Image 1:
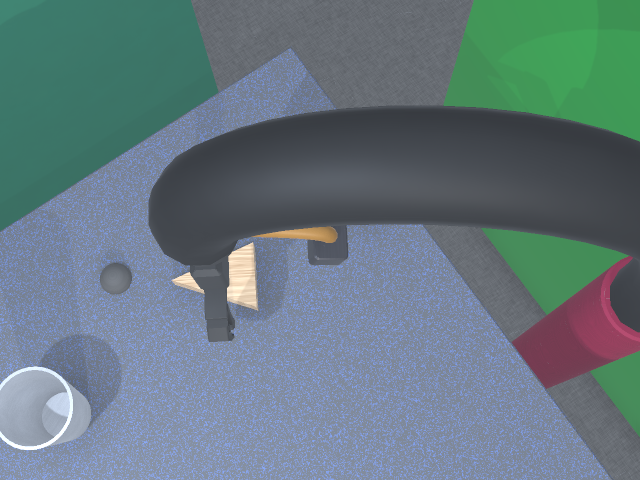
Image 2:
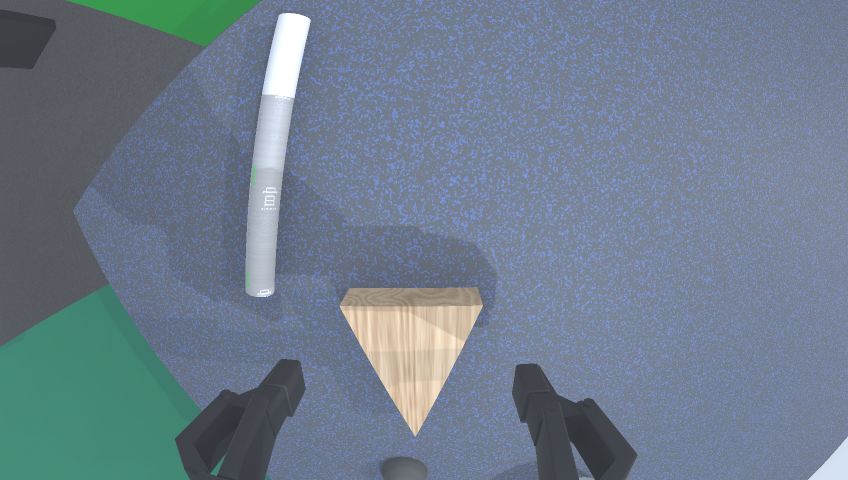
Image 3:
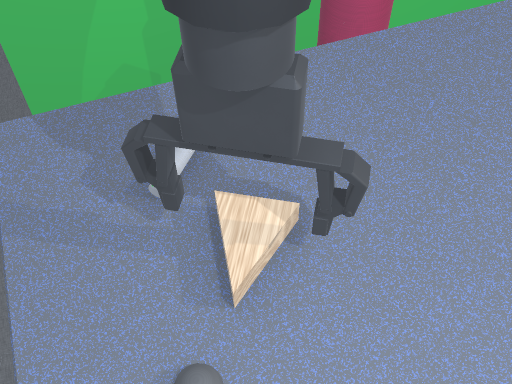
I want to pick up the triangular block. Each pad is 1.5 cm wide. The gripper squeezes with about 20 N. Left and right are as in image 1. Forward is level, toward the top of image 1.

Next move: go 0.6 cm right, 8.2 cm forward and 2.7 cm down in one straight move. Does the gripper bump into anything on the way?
Yes.
